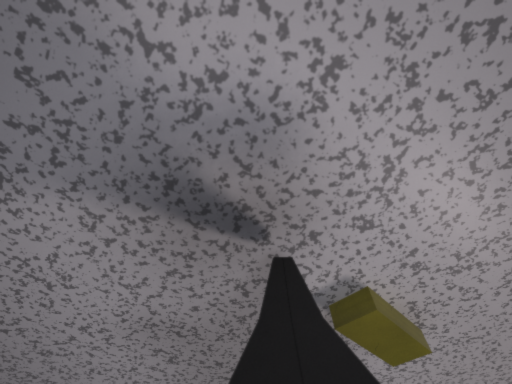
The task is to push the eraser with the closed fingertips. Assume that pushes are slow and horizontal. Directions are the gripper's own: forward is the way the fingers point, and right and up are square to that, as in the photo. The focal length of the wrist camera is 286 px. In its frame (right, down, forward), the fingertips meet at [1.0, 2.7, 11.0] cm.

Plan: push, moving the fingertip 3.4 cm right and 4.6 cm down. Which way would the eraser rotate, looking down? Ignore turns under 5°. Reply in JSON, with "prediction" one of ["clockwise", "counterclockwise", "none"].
{"prediction": "counterclockwise"}

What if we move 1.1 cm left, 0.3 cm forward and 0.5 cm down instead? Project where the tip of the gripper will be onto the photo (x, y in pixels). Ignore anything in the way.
[254, 265]

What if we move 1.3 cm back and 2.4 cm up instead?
[289, 243]
